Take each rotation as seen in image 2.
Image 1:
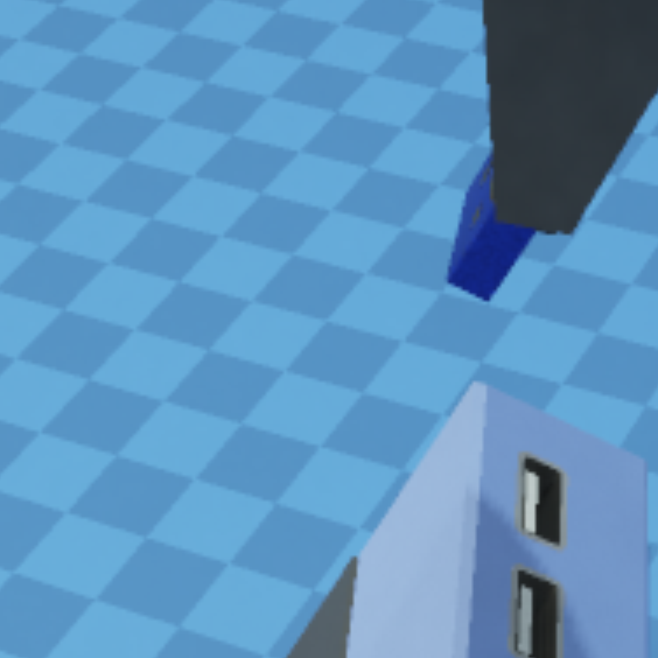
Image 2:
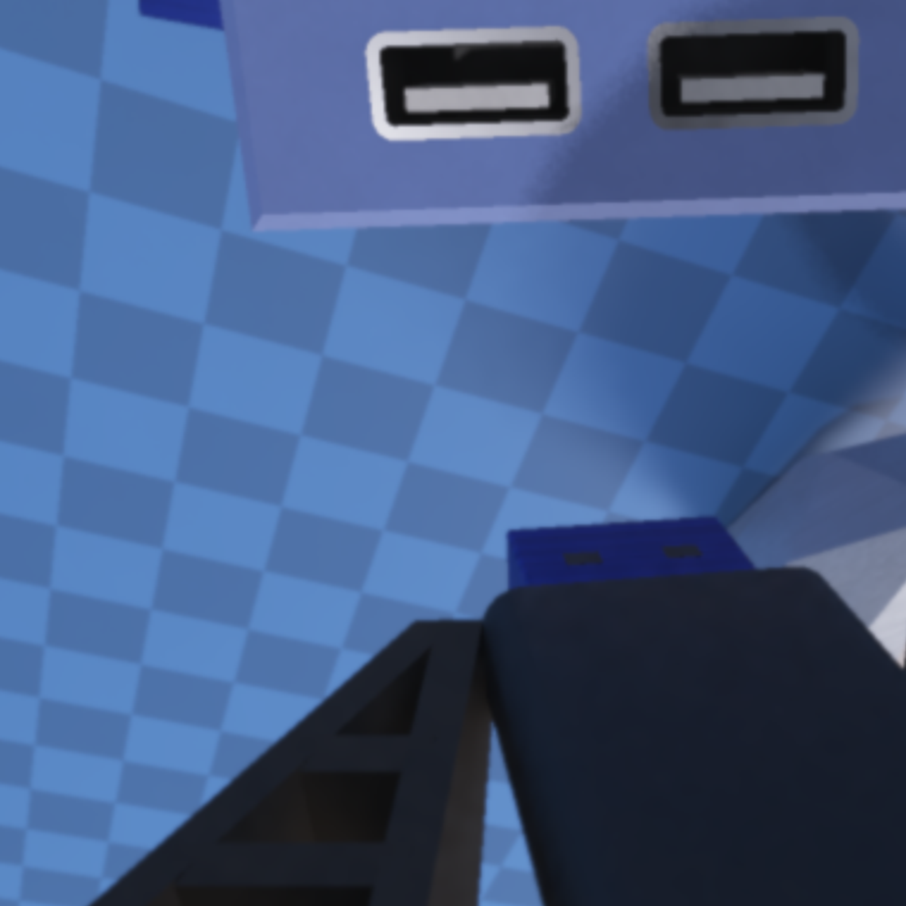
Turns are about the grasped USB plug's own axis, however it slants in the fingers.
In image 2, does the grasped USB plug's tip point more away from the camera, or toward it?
Away
